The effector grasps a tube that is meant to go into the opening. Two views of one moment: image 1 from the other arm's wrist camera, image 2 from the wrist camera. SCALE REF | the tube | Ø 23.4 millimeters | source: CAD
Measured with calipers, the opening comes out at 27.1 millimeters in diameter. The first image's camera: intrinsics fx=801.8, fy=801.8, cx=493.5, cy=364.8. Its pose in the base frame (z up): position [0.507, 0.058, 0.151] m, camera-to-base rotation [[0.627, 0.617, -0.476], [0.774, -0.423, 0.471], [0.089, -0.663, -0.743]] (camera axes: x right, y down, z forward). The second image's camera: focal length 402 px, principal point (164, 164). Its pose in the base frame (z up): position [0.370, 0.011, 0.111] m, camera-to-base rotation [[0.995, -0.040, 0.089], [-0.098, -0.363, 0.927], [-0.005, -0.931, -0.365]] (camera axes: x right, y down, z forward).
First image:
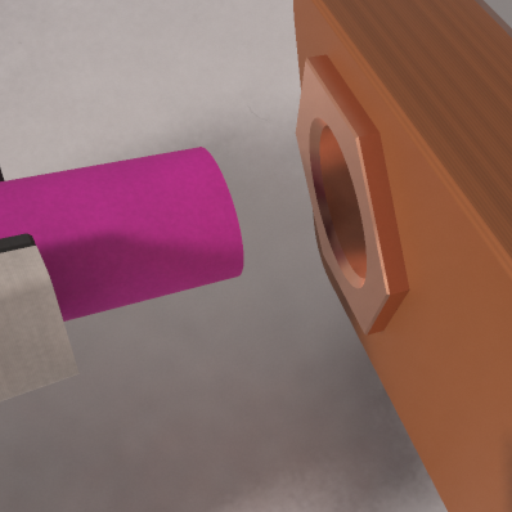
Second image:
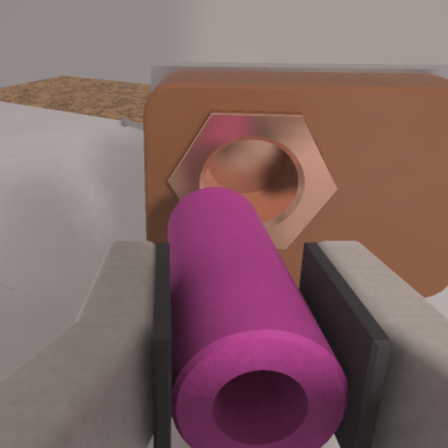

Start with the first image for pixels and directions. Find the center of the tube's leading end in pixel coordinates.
(218, 213)
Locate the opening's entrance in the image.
(336, 205)
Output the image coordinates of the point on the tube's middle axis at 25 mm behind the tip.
(68, 245)
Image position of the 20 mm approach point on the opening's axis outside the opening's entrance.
(221, 230)
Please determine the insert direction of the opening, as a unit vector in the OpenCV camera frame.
[0.89, -0.28, 0.35]
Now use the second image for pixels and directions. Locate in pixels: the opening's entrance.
(251, 185)
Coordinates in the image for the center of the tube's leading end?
(213, 229)
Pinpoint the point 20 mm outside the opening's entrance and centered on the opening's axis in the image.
(257, 219)
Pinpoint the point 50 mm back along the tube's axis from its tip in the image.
(256, 392)
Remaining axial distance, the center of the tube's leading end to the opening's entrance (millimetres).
18.7 mm
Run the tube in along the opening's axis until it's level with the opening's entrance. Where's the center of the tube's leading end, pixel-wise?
(214, 197)
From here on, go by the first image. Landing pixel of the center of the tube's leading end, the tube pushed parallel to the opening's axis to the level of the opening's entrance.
(319, 192)
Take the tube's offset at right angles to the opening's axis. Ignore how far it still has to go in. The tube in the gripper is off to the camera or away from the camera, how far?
Away from the camera, 11.1 mm.
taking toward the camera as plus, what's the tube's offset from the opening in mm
-11.1 mm
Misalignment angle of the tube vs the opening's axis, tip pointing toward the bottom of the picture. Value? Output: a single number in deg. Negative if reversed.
-1
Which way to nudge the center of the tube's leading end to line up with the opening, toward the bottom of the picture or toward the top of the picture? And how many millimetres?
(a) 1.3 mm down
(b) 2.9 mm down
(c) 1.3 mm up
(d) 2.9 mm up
b
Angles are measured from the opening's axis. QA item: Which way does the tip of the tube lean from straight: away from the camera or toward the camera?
The tip leans 8° away from the camera.
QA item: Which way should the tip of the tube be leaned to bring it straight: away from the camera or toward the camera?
The tip should be leaned 8° toward the camera.
